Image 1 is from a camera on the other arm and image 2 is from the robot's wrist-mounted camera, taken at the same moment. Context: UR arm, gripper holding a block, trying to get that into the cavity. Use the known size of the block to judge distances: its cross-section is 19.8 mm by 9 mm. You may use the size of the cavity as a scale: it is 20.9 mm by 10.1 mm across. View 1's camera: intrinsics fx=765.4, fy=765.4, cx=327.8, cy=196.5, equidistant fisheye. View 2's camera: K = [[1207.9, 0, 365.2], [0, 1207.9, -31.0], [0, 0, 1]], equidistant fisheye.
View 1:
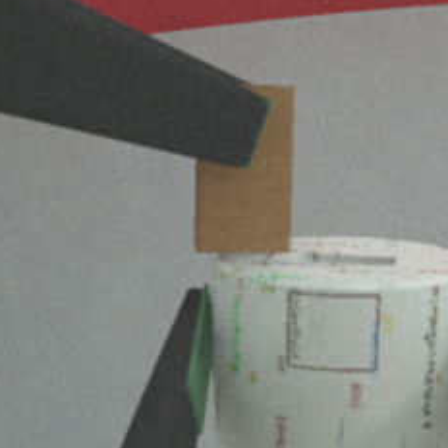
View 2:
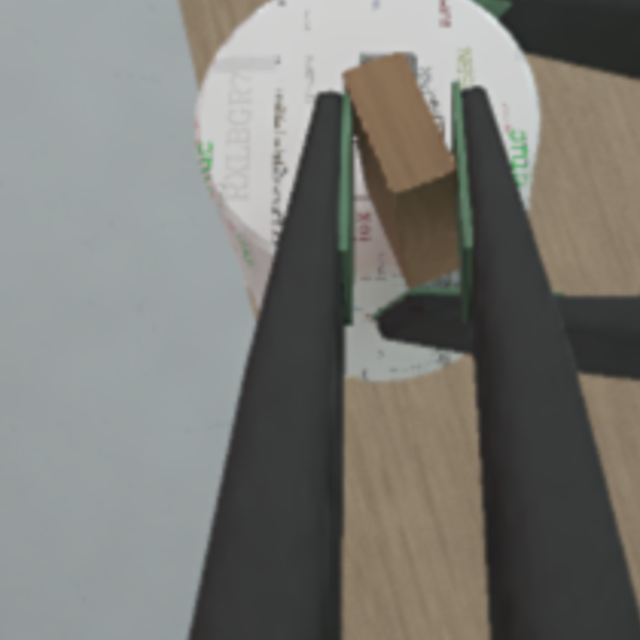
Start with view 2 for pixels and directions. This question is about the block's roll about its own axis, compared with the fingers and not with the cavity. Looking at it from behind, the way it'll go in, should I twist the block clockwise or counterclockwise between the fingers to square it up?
clockwise

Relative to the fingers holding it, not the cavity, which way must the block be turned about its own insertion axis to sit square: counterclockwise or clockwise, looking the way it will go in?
Clockwise

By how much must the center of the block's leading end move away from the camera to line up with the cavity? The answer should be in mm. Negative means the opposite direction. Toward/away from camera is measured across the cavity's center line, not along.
22.3

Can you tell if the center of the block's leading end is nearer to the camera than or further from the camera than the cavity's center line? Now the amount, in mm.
Nearer, 22.3 mm

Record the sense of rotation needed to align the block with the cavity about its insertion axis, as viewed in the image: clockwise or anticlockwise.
clockwise

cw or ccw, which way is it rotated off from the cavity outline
ccw
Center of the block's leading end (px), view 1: (241, 250)
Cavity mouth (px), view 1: (346, 259)
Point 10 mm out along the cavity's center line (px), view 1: (348, 212)
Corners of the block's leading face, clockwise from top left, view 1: (193, 247), (283, 247), (291, 253), (197, 253)
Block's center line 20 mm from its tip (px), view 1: (243, 156)
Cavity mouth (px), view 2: (388, 106)
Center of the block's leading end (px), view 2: (412, 225)
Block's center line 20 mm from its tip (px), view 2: (404, 168)
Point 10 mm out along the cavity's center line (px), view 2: (386, 75)
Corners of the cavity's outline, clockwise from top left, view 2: (357, 54), (417, 51), (421, 161), (358, 163)
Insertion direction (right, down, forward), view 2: [0.06, 0.58, 0.81]
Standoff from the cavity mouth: 1.5 mm
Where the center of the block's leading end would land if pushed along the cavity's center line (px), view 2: (412, 228)
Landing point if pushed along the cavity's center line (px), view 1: (241, 257)
